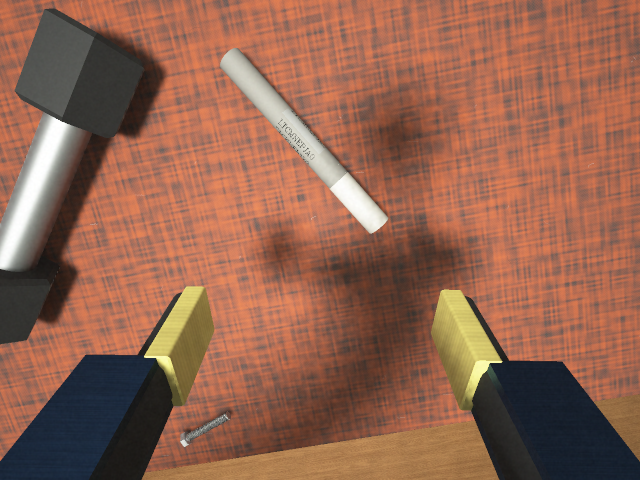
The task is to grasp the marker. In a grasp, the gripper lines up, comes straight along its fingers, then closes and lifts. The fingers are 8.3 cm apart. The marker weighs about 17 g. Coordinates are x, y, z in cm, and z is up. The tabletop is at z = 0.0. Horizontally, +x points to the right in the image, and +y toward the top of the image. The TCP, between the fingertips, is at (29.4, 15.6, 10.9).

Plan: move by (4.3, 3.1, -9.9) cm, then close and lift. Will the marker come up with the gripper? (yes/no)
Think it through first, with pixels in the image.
Open fingertips: (324, 207) and (452, 208)
Their height above the table: 1.0 cm
Way in: clear.
The fingers overlap it by 1.0 cm from their tips.
They meet a corner or a slope.
That's too steep for friction to hold.
Answer: no
